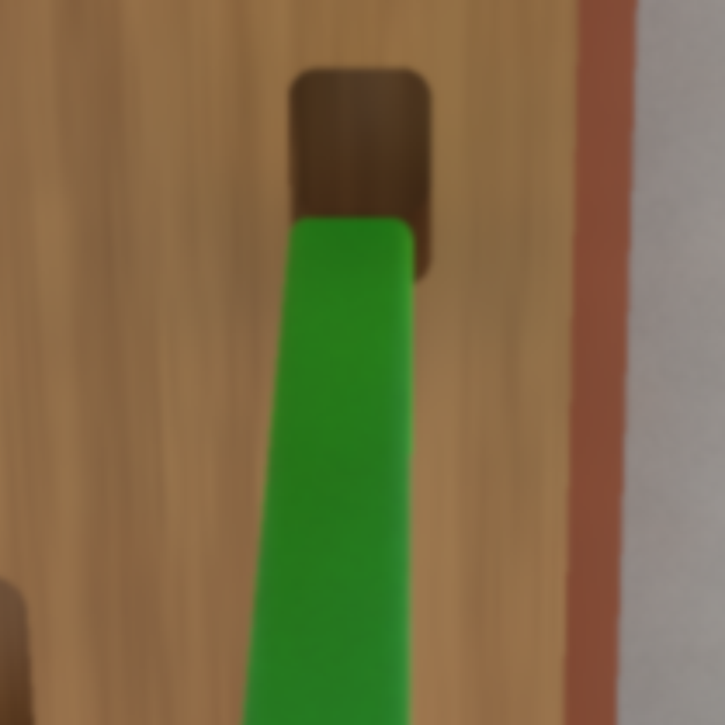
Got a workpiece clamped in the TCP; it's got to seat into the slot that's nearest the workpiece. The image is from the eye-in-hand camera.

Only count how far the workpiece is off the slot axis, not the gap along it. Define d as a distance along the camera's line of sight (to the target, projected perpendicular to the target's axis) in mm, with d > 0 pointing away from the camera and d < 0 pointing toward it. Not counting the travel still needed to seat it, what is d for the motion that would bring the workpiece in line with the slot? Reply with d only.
-8
